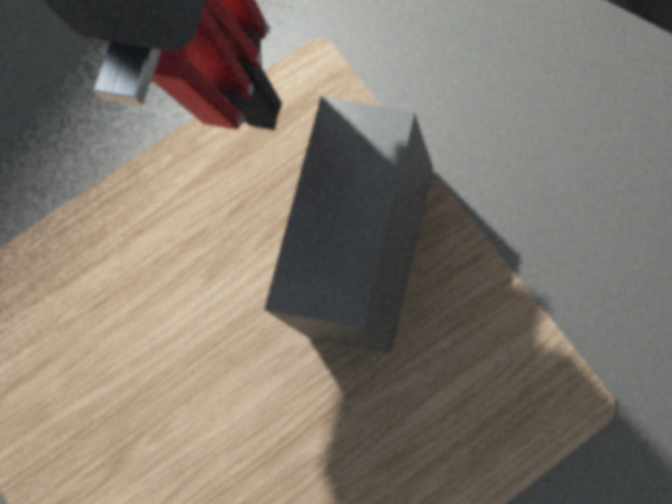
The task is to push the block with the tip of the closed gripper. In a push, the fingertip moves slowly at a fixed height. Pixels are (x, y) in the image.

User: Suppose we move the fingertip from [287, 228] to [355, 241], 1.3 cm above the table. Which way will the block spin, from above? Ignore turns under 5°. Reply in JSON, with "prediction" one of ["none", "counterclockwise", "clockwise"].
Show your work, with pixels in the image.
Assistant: In the image, it goes mostly right.
The center of mass is at [357, 231]. Projected to the push's height, it's at [366, 244].
The push's line passes through the center of mass.
Pushing right, through the center of mass, slides it with almost no turn.
Answer: {"prediction": "none"}
